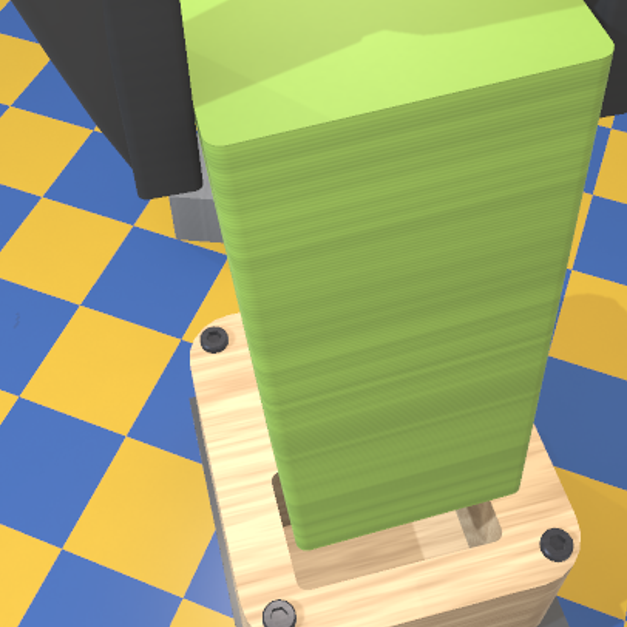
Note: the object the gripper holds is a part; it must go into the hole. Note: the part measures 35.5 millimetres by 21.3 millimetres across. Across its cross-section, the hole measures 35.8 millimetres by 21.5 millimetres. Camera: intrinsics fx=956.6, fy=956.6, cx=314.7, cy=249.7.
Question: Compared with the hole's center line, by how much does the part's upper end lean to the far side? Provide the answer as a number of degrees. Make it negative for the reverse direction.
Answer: -1
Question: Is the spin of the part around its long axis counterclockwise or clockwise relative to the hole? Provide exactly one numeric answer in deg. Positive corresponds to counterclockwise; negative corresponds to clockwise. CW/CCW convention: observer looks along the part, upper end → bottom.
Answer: 0
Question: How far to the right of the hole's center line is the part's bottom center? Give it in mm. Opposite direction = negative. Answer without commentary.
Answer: 0.0
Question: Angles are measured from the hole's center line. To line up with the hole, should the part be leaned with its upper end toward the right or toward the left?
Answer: Its upper end should be leaned toward the right.
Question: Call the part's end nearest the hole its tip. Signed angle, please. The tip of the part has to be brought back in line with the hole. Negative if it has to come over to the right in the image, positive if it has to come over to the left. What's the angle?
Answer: 4°
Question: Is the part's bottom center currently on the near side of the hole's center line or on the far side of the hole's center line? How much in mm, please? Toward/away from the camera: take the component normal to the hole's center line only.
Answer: far side, 0.1 mm
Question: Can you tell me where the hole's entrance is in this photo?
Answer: (384, 505)
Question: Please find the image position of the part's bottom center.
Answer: (391, 460)
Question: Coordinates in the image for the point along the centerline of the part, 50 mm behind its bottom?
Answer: (386, 266)
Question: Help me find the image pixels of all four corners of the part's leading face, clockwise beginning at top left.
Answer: (267, 430), (474, 376), (523, 491), (298, 553)
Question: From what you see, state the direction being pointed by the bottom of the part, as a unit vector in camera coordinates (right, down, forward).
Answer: [0.07, 0.62, 0.78]
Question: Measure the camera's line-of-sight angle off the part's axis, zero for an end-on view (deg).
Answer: 26 degrees
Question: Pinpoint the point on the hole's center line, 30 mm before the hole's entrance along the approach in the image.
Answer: (397, 420)
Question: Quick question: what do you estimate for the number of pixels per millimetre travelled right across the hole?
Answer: 5.9
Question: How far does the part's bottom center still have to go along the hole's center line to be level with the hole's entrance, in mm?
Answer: 17.1 mm
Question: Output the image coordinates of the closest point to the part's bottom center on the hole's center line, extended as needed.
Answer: (391, 460)
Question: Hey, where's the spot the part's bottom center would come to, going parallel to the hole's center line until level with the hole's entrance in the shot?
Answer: (384, 505)
